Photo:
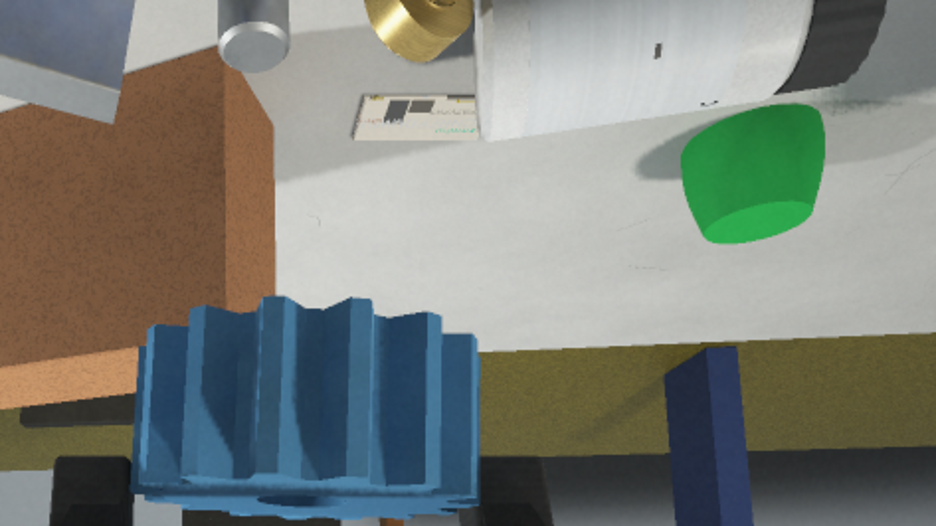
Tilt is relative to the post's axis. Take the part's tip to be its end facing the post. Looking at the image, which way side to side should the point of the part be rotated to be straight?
Left

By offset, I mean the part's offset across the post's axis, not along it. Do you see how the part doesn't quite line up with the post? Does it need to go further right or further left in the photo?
It needs to go further left.

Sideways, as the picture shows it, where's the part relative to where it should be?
Too far right

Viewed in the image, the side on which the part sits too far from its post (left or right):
Right
